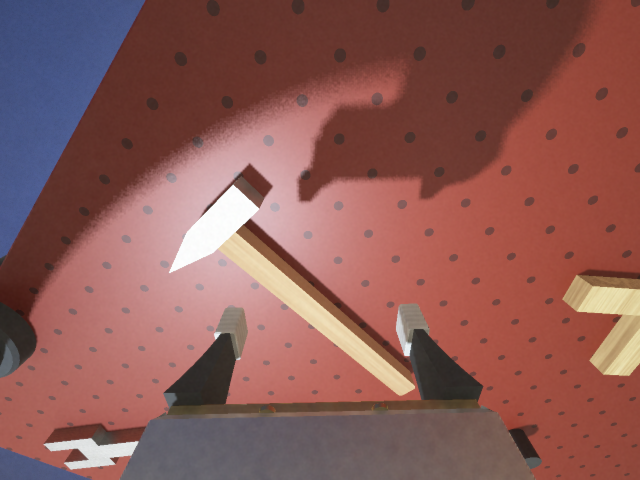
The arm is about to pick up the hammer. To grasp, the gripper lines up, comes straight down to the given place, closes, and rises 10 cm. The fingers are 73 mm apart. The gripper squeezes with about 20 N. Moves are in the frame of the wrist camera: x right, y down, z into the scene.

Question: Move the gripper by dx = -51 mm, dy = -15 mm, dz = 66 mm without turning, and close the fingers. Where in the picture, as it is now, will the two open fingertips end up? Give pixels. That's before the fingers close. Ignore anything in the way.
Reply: [198, 272] and [301, 270]

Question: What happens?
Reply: The fingers miss it, and close on air.

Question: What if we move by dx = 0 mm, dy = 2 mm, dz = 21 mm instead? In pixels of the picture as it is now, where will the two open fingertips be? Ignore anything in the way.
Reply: [255, 313] and [387, 310]

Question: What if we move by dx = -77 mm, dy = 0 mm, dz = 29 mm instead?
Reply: [127, 306] and [252, 303]

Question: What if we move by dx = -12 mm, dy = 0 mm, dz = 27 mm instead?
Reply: [237, 307] and [363, 304]

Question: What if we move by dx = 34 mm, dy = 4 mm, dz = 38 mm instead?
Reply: [316, 309] and [435, 306]

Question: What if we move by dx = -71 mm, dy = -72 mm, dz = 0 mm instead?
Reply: [99, 170] and [250, 167]

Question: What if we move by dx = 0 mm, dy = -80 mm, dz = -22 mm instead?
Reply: [232, 138] and [411, 134]

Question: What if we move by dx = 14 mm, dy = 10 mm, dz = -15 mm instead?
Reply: [269, 352] and [438, 348]

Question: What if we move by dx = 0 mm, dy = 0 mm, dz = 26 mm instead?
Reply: [258, 307] and [384, 304]
